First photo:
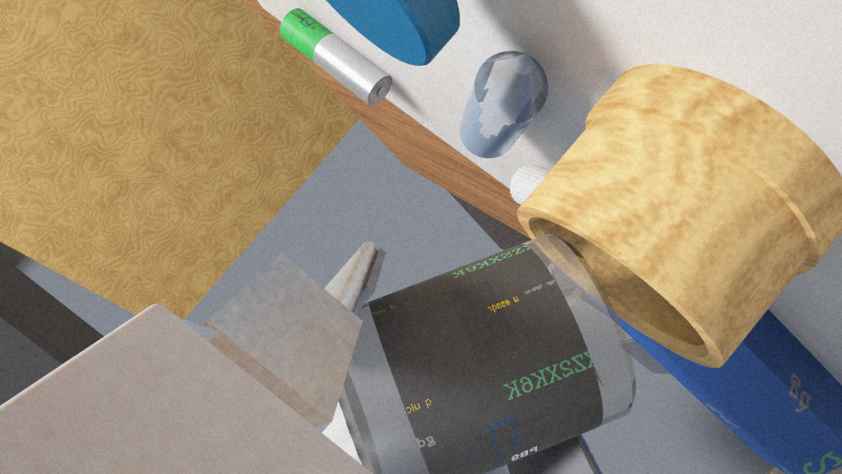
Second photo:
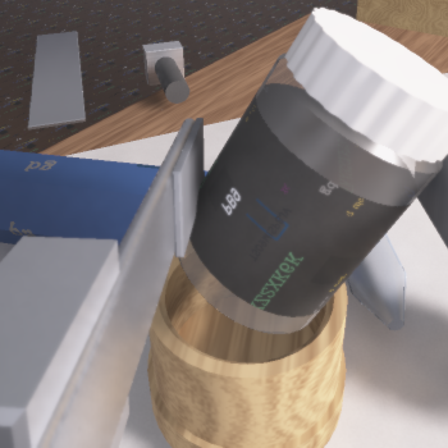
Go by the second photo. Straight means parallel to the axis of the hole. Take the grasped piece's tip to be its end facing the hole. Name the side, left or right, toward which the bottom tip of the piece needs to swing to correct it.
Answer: right
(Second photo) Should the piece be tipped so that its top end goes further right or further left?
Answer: left
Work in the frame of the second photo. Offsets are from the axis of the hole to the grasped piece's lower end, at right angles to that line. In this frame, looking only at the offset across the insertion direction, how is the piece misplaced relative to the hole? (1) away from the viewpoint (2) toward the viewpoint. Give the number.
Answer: 2
